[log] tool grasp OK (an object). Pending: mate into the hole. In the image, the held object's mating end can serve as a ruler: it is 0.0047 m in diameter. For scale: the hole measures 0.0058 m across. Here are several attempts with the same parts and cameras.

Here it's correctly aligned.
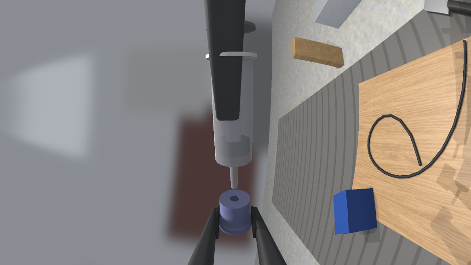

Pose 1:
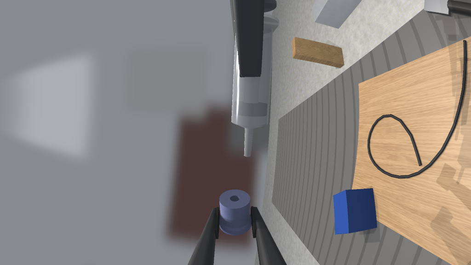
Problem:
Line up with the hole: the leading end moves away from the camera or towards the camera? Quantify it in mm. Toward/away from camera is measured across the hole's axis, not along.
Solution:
5.1 mm towards
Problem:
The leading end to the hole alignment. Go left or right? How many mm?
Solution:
7.5 mm left
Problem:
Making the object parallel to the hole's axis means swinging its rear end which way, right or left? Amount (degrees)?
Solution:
4 degrees left
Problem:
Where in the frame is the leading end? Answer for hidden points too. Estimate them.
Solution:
(247, 155)
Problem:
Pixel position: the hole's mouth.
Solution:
(234, 198)
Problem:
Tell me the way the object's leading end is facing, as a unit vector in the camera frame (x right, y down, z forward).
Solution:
[-0.05, 0.97, 0.25]

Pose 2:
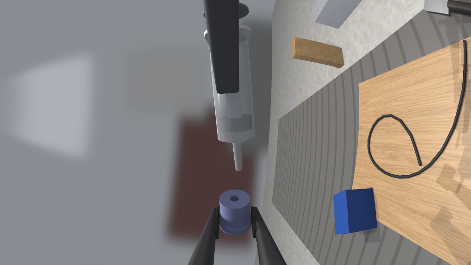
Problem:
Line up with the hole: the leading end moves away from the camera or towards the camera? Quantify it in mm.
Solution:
1.3 mm towards
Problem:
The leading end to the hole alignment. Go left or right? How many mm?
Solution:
2.8 mm left
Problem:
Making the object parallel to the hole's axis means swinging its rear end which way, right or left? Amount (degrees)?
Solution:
4 degrees right
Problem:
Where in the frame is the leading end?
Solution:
(238, 169)
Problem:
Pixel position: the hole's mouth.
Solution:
(234, 198)
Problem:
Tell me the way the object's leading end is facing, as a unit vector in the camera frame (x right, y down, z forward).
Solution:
[0.08, 0.97, 0.25]

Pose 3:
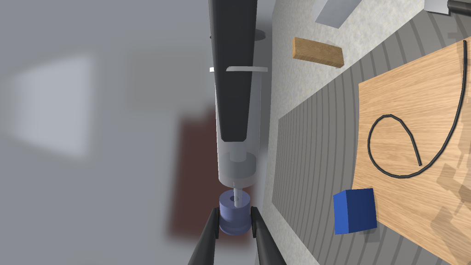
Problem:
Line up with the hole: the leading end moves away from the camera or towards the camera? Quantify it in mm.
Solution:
9.7 mm away
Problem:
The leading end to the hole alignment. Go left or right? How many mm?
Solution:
1.8 mm left
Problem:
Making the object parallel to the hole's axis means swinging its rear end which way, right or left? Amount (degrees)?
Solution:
1 degree left
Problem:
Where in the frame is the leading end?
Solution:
(238, 205)
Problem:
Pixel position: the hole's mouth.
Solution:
(234, 198)
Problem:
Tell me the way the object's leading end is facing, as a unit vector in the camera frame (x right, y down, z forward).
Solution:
[0.01, 0.95, 0.31]

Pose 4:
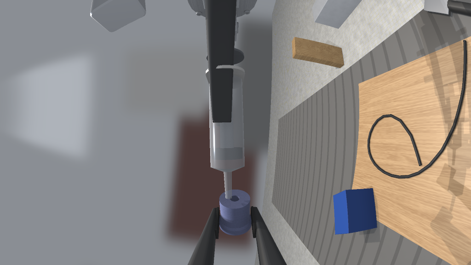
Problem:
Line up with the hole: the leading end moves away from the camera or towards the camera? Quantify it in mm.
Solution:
2.5 mm away
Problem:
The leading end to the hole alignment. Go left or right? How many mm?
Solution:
3.6 mm right
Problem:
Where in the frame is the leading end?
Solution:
(228, 197)
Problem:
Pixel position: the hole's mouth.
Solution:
(234, 198)
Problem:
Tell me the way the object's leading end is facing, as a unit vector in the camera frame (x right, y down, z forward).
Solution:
[0.03, 1.00, -0.05]
